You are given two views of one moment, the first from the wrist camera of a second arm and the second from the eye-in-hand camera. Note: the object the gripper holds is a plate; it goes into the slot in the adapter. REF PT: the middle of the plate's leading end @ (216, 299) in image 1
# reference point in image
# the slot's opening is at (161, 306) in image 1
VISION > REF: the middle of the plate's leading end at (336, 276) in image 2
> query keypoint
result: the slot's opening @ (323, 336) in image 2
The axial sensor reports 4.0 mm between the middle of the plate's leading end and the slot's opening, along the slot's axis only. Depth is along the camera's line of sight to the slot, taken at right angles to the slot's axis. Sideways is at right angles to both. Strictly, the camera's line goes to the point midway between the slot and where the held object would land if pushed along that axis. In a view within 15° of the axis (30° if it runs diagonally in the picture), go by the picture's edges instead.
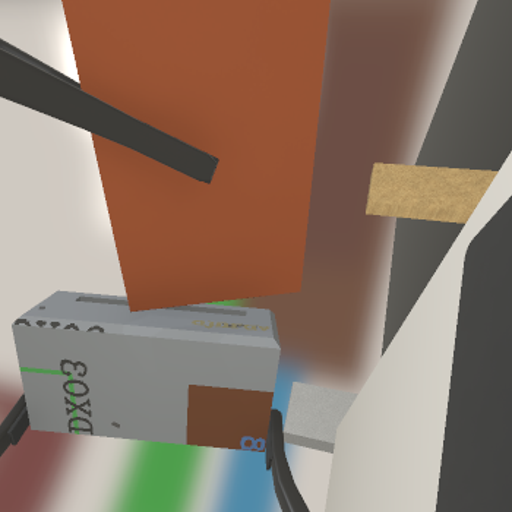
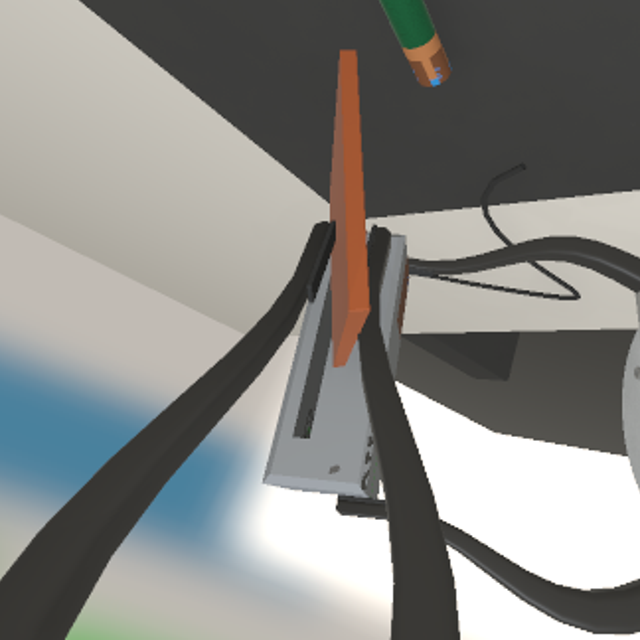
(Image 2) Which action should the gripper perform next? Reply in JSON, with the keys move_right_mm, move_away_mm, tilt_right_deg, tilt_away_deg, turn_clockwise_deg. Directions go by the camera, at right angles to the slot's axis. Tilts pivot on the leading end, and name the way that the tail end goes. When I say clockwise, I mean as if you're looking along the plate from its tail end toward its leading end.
{"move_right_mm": -10.5, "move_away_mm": -13.3, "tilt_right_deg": -7, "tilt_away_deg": 12, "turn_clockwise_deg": 13}
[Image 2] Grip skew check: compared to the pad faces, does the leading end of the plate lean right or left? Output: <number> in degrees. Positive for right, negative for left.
-11
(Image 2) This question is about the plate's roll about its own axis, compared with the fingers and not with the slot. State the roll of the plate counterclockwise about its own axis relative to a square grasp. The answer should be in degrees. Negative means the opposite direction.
+13
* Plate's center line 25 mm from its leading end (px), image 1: (212, 216)
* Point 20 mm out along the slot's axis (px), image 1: (161, 240)
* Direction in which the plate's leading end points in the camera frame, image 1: [0.04, 0.78, 0.62]
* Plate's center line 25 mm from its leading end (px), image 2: (340, 250)
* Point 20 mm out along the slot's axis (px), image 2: (310, 313)
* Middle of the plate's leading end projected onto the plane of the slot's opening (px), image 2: (338, 281)
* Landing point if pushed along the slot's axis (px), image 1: (215, 311)
